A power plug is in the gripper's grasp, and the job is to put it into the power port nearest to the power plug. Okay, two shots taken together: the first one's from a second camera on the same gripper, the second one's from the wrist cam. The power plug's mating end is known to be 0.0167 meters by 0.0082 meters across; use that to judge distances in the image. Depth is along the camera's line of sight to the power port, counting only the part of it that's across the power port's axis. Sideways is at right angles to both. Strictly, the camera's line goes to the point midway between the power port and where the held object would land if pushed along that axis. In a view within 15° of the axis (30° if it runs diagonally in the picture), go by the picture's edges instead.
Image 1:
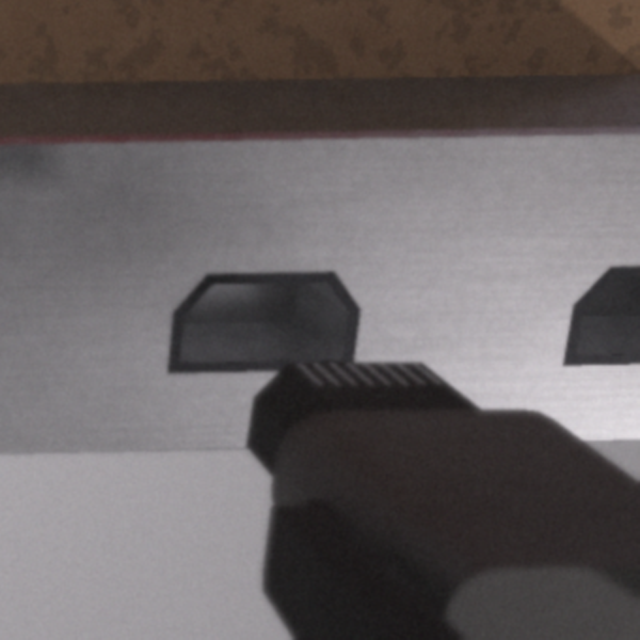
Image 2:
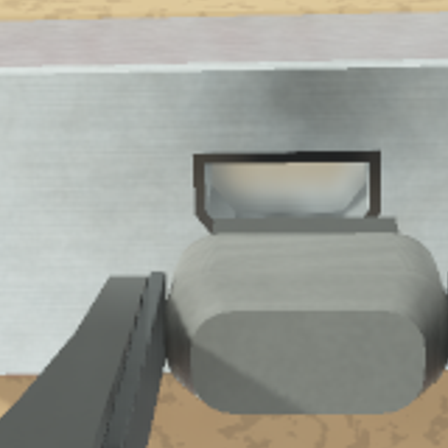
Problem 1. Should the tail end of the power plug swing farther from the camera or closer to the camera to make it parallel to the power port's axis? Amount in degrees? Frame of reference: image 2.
farther, 3°
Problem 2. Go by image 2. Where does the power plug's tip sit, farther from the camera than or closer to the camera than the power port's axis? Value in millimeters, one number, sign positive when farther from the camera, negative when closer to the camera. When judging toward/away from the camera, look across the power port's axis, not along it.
0.0
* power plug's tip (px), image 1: [345, 403]
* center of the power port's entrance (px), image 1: [265, 322]
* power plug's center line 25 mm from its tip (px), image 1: [562, 605]
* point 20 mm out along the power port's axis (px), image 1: [388, 421]
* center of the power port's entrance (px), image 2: [287, 202]
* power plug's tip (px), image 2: [304, 259]
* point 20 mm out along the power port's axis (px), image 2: [285, 270]
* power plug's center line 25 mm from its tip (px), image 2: [307, 355]
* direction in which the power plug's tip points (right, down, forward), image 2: [0.03, -0.31, 0.95]
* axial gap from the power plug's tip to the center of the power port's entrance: 16.9 mm
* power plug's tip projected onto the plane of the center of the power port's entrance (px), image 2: [304, 202]
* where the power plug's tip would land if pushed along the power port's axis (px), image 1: [248, 322]
